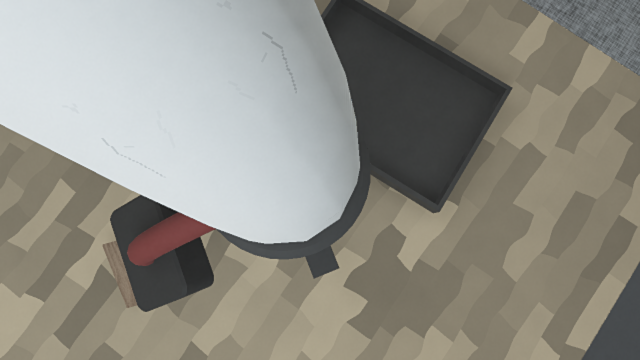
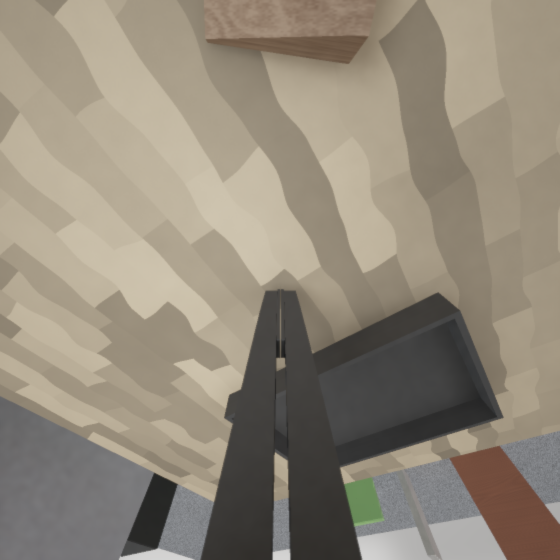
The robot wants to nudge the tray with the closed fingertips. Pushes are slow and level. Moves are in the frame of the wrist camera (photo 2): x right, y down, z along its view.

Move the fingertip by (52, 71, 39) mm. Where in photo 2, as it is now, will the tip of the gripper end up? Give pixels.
(347, 385)

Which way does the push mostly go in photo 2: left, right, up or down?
down

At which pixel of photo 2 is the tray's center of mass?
(358, 400)

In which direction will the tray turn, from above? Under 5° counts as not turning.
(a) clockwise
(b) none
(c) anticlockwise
b
